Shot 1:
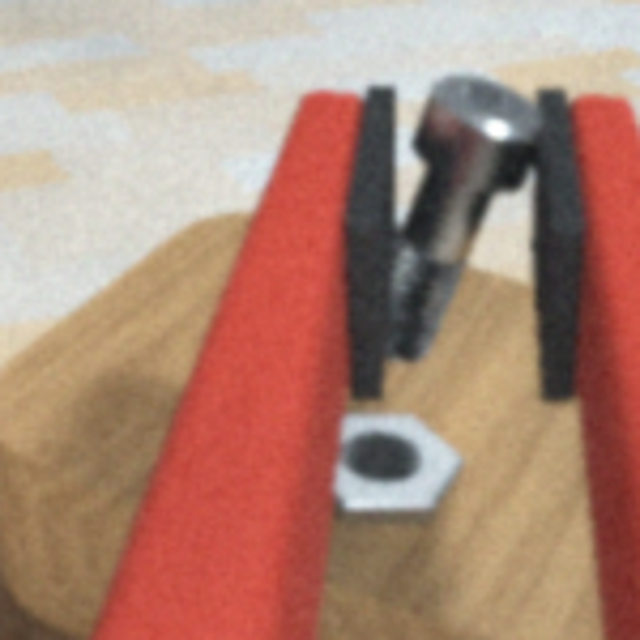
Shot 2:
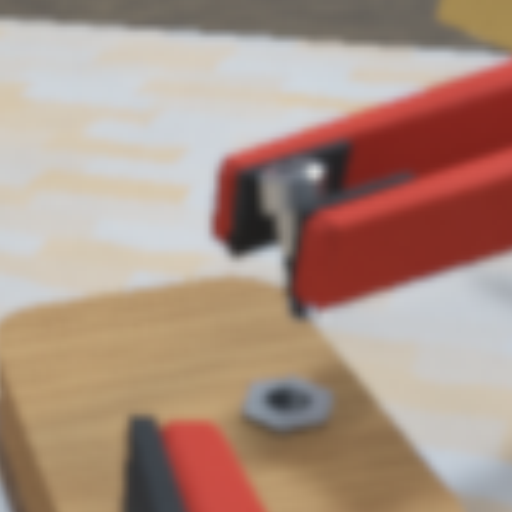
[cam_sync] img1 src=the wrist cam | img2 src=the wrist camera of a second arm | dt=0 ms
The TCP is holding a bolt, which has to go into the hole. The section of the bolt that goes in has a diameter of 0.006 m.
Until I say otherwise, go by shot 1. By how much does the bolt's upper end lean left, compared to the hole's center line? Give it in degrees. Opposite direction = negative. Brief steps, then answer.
Tip at x=393, y=343
20 mm back along its center line: x=480, y=131
If it were straight, that would be at x=419, y=117
The difference has a component of 62.6 px right
At about 13.44 px/mm, that's 62.6 / 13.44 = 4.7 mm
Its upper end leans asin(4.7 / 20) = 14° that way, so its tip points left
So: -14

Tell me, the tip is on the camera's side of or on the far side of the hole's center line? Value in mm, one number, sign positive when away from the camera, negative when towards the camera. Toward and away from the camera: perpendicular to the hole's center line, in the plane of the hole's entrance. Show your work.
Shot 1: tip at x=393, y=343, hole at x=381, y=456
Shot 2: tip at x=307, y=315, hole at x=287, y=399
Let g be the gap along the axis, d the offset away from shot 1's camera, and s the offset to the right in shot 1
s ≈ 0.0 mm
In shot 1 it looks 9.2 mm out along the axis: 0.79 g + 0.61 d = 9.2
In shot 2 it looks 12.9 mm out along the axis: 0.84 g - 0.37 d + 0.4 s = 12.9
Solving: g = 14.0 mm, d = -3.1 mm
So: -3.1
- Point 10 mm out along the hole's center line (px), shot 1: x=391, y=363
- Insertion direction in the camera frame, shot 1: [-0.13, 0.92, 0.36]
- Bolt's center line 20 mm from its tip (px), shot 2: x=293, y=186
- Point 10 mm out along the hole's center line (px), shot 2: x=290, y=344
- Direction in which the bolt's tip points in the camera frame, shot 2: [0.19, 0.91, 0.36]
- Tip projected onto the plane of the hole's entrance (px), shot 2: x=302, y=393
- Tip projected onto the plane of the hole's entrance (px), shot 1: x=379, y=478
